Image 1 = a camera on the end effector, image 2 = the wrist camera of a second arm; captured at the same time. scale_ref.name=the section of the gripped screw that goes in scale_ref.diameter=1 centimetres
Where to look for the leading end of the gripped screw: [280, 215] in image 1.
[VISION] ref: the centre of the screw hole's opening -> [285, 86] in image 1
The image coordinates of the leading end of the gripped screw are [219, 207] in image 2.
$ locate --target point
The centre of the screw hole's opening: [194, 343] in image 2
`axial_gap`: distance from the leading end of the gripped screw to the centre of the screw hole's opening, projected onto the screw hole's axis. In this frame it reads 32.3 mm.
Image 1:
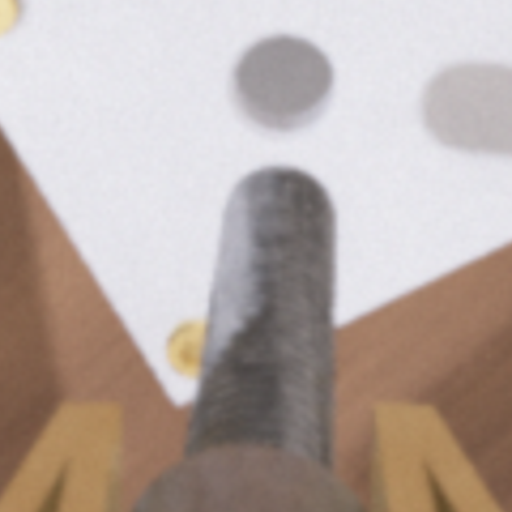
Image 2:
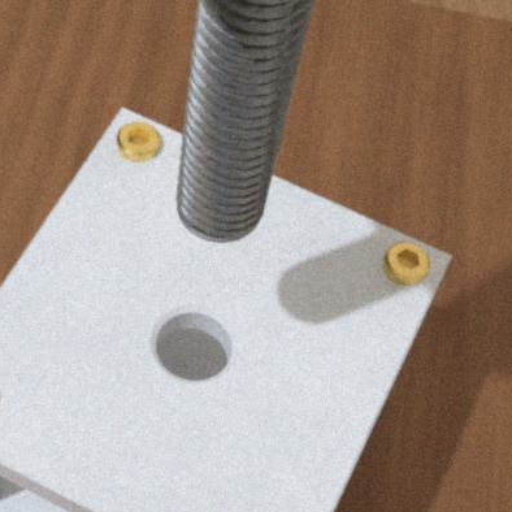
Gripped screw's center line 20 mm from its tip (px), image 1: [270, 328]
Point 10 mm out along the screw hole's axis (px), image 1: [285, 122]
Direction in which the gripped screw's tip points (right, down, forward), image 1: [0.05, -0.23, 0.97]
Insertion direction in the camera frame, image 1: [0.02, -0.23, 0.97]
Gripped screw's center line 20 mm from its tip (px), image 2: [239, 89]
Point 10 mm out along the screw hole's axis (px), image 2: [202, 307]
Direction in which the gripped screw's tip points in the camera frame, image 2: [-0.02, 0.42, 0.91]
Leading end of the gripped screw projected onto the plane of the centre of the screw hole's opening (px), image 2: [189, 342]
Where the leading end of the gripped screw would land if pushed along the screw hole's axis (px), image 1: [280, 81]
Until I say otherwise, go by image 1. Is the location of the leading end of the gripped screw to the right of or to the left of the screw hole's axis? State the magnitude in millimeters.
0.5 mm left
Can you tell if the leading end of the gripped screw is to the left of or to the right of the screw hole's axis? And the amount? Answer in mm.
0.5 mm left
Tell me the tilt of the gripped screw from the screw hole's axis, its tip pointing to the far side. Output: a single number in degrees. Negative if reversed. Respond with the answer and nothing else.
0
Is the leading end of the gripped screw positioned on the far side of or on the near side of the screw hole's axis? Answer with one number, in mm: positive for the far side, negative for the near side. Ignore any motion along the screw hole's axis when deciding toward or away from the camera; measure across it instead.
-0.5
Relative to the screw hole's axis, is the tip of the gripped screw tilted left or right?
Right
